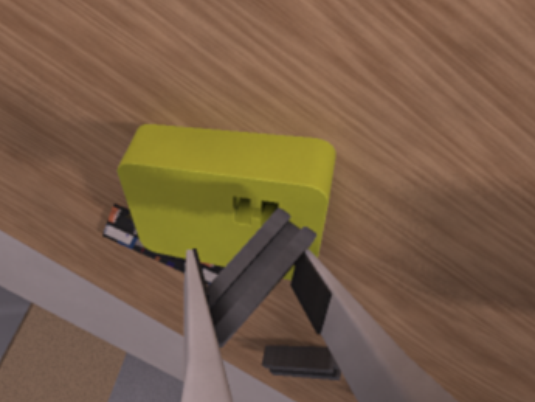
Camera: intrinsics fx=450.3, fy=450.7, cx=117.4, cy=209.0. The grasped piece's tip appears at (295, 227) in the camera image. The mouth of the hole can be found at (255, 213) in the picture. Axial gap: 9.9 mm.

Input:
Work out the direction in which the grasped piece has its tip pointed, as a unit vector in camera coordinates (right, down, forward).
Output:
[0.69, -0.71, 0.14]

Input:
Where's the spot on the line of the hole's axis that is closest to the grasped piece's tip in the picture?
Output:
(249, 233)

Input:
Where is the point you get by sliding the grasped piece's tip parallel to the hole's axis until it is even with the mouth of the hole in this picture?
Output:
(299, 206)

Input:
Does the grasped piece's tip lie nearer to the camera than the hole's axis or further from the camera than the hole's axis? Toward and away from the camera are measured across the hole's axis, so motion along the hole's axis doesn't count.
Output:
nearer

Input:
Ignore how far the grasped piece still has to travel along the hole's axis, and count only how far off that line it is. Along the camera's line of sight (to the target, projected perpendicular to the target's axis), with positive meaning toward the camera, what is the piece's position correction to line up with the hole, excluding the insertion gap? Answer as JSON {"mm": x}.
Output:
{"mm": -10.2}

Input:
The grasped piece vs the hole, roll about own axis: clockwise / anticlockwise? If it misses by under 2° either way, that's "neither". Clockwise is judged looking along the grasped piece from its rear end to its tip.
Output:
clockwise

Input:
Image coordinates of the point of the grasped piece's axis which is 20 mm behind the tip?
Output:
(259, 267)

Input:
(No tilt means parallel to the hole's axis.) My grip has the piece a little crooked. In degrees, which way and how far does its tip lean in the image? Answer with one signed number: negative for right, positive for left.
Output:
-26°

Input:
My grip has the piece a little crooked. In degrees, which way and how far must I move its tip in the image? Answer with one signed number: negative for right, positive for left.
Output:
26°

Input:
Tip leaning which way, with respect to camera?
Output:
Toward the camera.

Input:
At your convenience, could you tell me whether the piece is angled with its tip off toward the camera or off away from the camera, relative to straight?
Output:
Toward

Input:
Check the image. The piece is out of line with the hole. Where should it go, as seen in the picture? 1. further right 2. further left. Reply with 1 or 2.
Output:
2

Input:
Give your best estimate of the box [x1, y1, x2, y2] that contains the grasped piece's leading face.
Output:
[277, 210, 315, 243]
